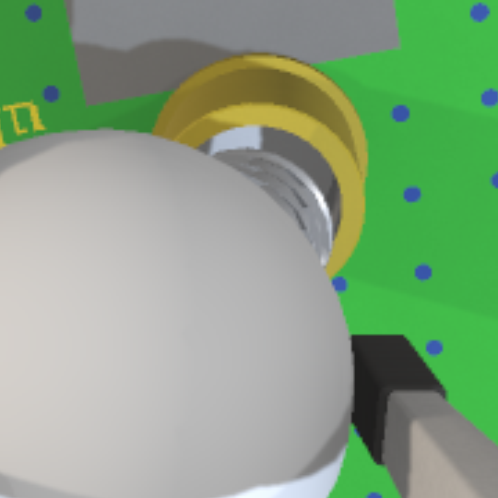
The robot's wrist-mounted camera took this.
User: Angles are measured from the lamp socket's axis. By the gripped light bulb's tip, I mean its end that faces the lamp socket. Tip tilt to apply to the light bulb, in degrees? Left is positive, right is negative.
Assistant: +17°

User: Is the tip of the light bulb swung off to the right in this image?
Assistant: Yes.

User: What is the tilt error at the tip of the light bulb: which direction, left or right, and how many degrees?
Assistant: Right, 17°
